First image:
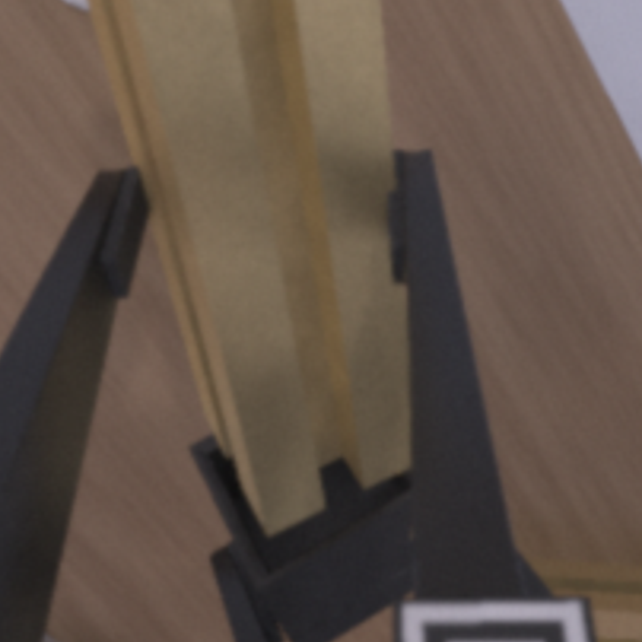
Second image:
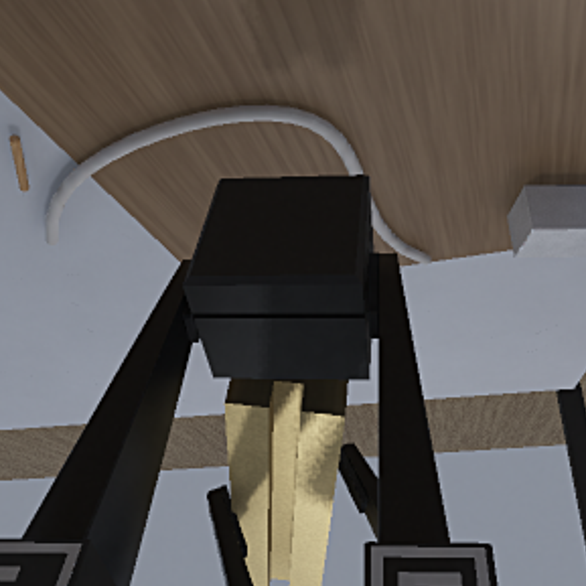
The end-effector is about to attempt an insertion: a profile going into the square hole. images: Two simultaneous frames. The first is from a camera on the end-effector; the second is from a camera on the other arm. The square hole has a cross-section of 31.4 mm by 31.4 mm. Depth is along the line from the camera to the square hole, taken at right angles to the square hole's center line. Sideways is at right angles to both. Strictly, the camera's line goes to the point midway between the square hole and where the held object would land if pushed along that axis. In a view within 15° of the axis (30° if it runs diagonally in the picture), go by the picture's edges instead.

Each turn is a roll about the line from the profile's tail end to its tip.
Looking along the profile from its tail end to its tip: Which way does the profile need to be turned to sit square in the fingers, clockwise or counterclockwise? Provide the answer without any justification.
Clockwise

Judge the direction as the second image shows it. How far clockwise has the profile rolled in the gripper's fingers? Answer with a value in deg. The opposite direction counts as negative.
+28

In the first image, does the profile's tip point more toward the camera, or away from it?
Away

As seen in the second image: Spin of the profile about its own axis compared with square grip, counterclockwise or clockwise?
Clockwise

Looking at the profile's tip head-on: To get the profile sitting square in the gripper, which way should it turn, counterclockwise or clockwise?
Counterclockwise
